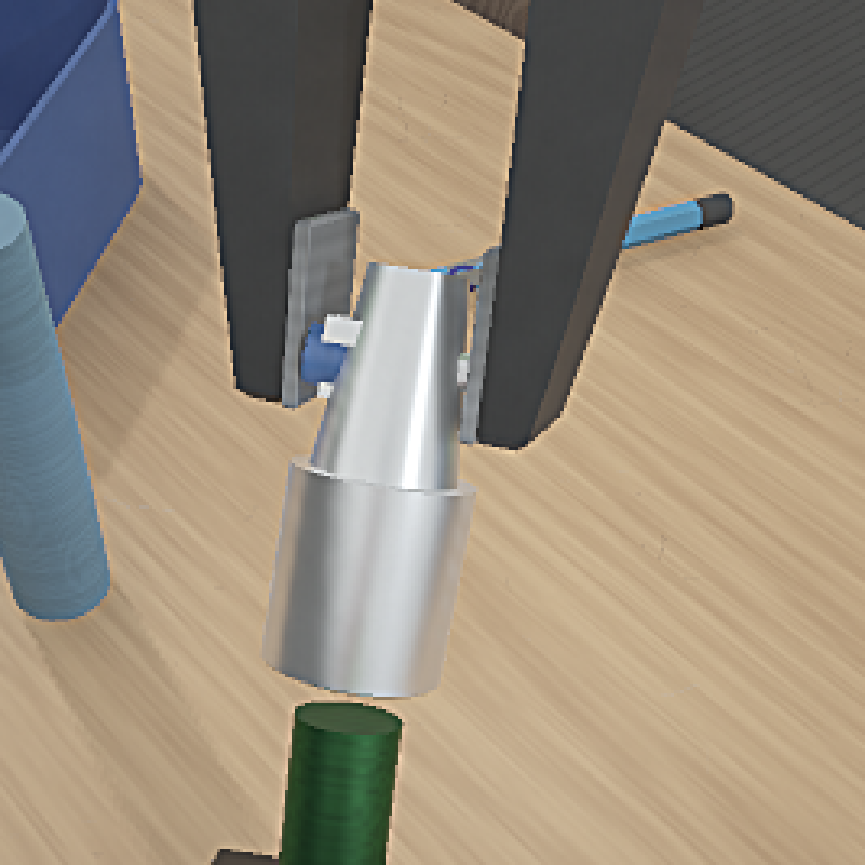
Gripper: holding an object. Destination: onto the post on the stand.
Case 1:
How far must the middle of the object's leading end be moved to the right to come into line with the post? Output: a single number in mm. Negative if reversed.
0.5

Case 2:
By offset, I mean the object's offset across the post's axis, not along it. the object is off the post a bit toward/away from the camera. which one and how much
away, 4.4 mm

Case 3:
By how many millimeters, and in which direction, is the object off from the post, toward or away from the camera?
4.4 mm away from the camera

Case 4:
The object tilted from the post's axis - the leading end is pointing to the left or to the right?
left

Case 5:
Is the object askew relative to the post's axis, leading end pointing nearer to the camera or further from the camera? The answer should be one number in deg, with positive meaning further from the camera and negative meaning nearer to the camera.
1
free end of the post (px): (348, 717)
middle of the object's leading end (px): (350, 668)
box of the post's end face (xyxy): [294, 700, 402, 734]
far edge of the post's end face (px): (350, 702)
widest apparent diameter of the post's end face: 109 px
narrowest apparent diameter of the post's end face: 32 px
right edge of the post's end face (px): (402, 723)
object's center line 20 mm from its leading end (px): (377, 510)
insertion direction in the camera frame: [-0.10, 0.96, 0.28]
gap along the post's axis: 5.0 mm
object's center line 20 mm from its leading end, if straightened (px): (368, 508)
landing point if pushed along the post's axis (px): (345, 706)
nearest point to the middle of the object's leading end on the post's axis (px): (353, 678)
